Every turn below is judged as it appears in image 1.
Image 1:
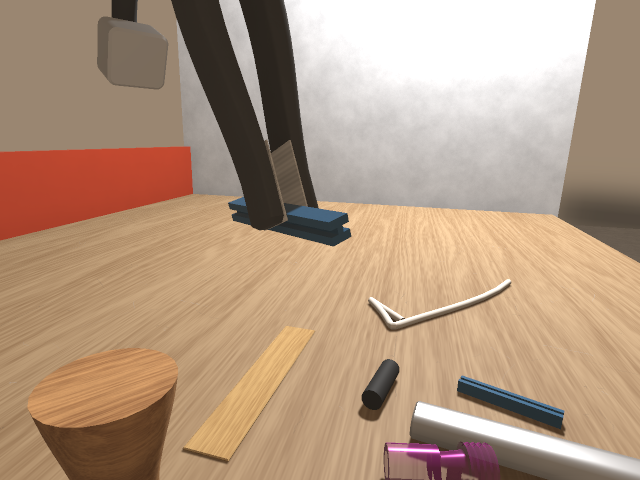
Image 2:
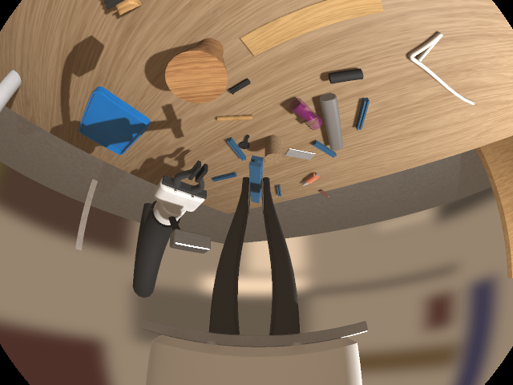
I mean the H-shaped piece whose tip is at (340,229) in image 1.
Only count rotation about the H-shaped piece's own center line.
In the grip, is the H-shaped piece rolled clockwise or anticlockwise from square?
Anticlockwise
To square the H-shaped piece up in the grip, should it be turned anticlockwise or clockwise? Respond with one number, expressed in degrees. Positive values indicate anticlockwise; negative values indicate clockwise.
-14
